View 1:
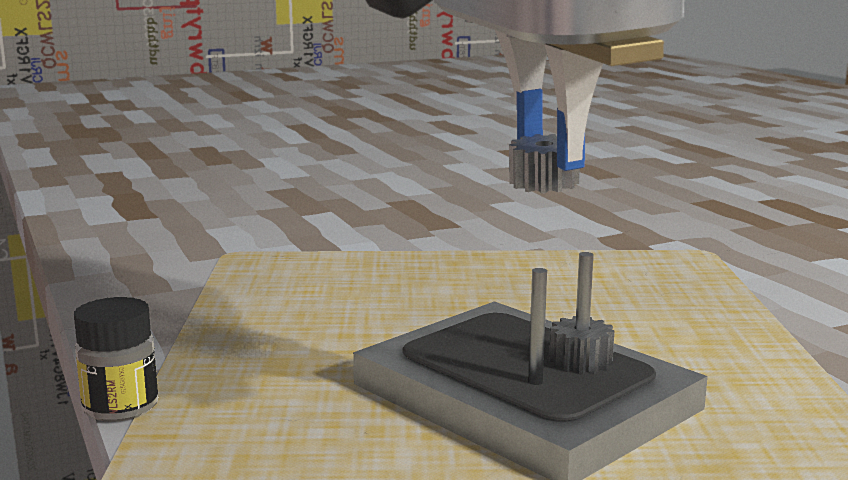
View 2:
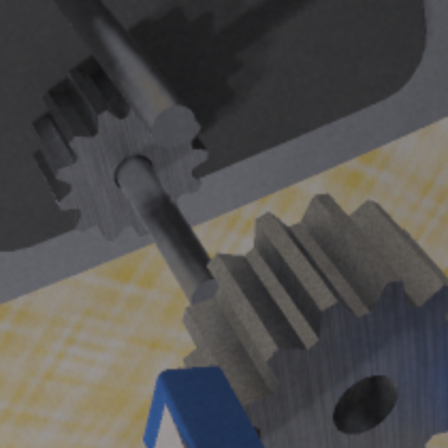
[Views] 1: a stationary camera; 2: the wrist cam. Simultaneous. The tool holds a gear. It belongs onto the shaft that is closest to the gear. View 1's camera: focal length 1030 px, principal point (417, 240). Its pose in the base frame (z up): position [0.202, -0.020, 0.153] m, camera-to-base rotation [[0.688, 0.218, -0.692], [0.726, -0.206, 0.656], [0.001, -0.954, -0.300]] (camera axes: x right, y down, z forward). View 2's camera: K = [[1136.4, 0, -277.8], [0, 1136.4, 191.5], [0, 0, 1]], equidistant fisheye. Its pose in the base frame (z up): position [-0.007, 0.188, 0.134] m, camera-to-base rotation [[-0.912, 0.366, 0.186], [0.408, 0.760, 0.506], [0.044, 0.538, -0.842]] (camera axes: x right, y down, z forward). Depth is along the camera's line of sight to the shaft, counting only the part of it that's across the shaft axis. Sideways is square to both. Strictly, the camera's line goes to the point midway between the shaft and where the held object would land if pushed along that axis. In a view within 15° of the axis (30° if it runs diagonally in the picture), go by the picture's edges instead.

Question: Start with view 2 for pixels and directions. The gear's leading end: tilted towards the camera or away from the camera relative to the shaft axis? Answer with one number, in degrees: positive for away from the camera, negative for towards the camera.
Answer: +5
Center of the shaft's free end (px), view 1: (539, 270)
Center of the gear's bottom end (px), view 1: (544, 181)
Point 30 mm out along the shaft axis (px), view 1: (542, 194)
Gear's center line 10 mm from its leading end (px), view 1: (544, 156)
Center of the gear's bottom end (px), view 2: (302, 310)
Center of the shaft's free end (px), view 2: (173, 126)
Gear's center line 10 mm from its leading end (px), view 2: (344, 372)
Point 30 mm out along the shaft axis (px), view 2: (279, 276)
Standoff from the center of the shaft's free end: 0.0346 m
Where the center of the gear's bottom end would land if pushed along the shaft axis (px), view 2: (176, 133)
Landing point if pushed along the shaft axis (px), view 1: (541, 269)

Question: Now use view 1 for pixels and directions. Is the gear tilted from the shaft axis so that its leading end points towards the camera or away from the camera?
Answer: Away

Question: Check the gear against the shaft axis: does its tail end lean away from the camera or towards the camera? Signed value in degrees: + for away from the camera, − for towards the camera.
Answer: -5
